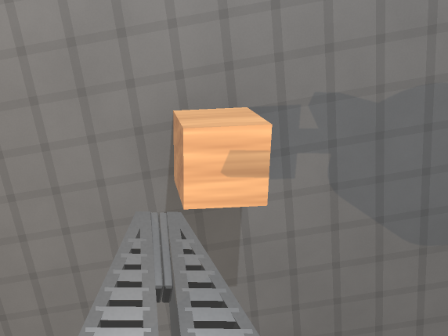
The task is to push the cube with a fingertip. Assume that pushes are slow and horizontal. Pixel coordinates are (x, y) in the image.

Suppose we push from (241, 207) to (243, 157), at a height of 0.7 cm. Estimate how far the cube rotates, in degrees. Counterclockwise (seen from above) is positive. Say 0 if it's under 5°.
21
